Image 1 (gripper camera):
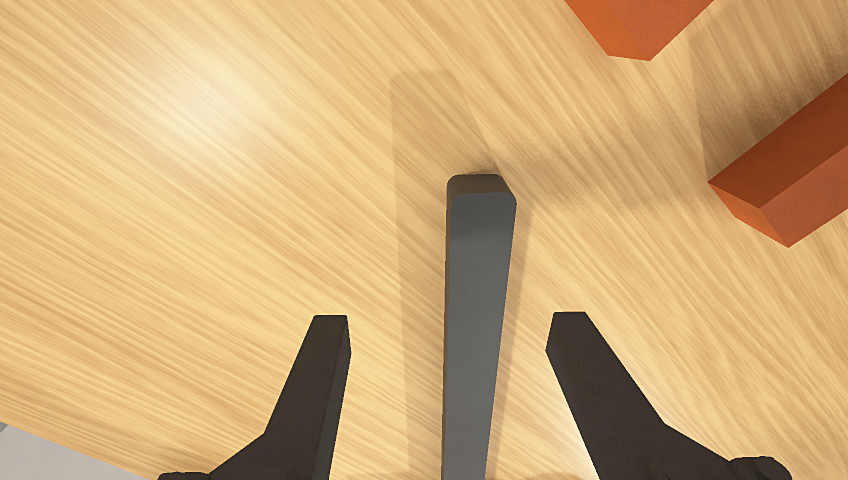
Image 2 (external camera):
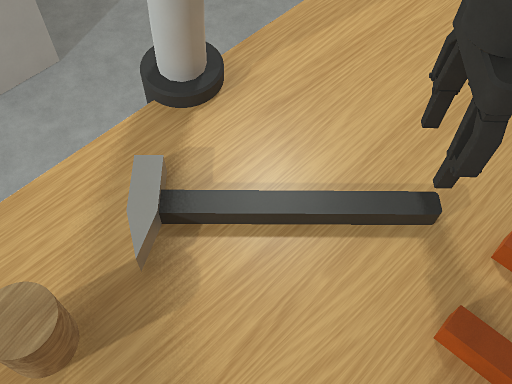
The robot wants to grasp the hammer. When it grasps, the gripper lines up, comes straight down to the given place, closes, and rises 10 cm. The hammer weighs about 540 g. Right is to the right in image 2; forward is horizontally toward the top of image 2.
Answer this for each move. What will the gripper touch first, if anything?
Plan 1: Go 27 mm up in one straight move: Nothing
